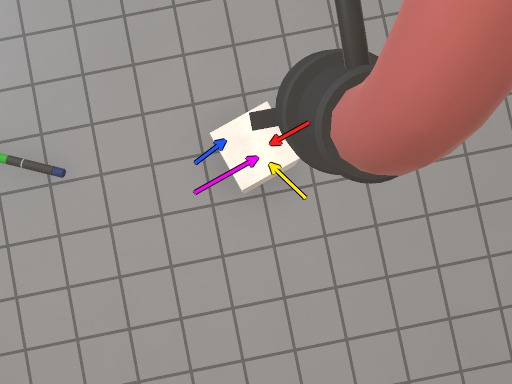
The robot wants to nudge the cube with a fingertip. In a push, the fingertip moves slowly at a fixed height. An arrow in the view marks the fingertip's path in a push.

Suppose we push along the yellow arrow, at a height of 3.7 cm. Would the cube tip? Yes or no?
No
